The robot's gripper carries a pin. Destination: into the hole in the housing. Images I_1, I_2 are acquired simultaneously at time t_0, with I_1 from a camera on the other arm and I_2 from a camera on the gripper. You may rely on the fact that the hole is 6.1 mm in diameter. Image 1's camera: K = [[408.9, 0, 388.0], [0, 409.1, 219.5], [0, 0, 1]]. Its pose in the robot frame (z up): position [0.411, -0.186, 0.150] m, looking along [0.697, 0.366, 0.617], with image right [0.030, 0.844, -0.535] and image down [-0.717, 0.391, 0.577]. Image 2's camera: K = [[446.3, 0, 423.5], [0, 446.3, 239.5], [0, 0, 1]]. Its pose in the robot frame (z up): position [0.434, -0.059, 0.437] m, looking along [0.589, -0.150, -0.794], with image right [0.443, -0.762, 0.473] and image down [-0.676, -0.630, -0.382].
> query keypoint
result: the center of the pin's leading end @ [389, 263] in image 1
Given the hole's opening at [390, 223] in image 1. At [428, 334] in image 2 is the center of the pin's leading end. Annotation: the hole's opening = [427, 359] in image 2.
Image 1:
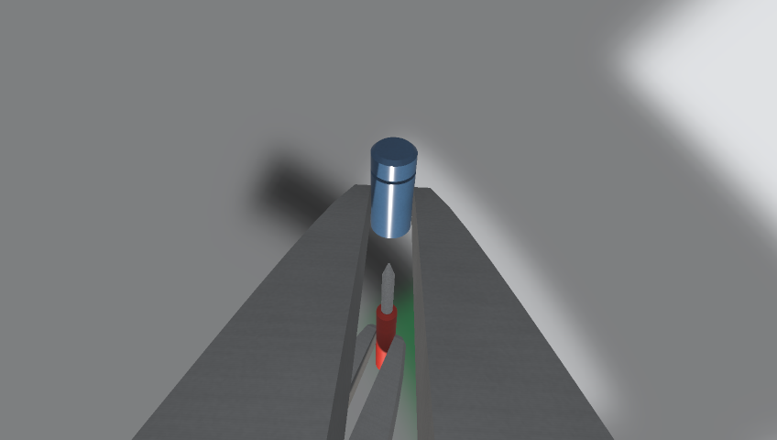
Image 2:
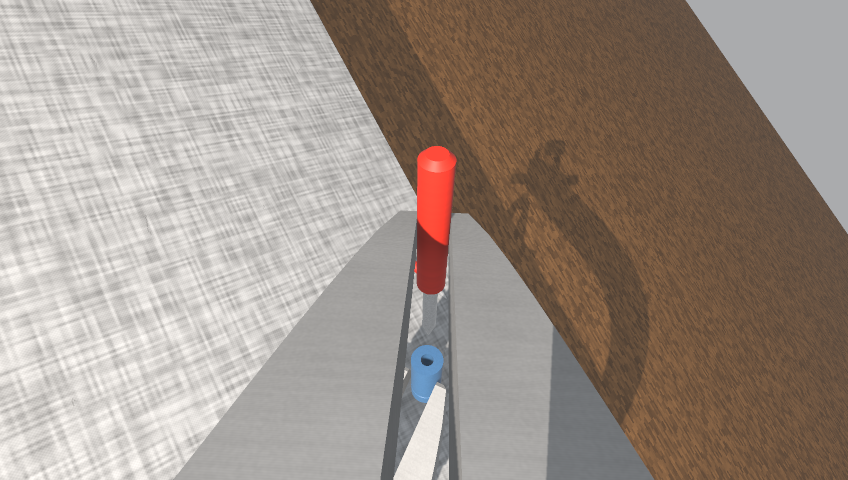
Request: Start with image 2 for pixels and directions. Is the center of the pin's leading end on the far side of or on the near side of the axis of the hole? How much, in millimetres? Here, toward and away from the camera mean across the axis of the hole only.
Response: 0 mm
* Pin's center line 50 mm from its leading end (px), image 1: [386, 323]
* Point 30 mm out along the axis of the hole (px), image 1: [388, 270]
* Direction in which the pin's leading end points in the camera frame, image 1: [0.03, -0.70, -0.72]
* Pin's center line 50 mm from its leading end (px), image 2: [431, 263]
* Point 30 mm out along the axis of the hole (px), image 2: [428, 328]
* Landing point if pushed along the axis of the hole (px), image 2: [427, 359]
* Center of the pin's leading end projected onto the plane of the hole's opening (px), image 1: [390, 223]
